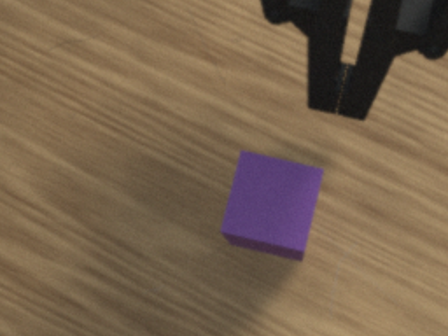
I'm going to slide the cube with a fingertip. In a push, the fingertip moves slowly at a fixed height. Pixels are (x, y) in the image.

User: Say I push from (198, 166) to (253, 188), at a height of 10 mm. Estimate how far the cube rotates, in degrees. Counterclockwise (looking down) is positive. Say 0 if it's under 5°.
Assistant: -14
